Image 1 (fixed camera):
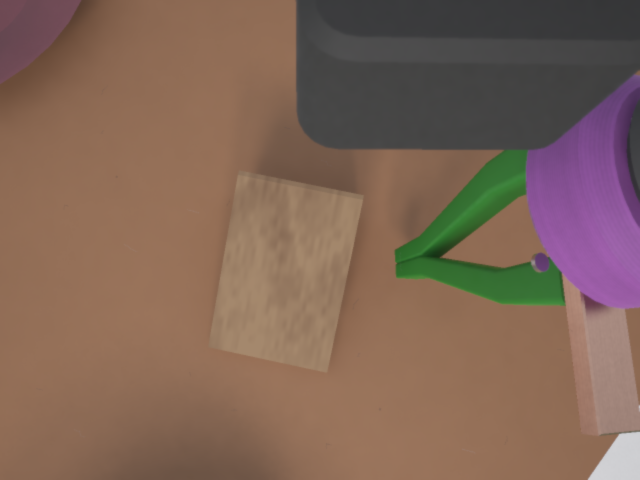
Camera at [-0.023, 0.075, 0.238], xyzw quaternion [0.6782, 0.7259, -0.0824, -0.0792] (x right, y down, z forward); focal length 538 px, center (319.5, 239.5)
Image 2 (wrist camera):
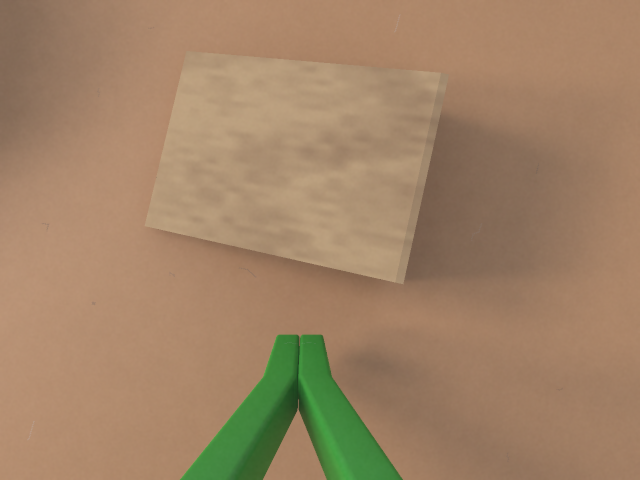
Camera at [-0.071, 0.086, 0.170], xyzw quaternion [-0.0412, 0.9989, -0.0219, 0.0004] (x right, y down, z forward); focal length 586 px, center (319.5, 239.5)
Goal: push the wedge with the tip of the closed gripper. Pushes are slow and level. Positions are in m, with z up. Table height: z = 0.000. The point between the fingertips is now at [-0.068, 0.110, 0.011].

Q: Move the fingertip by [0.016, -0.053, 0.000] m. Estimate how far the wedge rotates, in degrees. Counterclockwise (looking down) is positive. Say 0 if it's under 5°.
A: -32
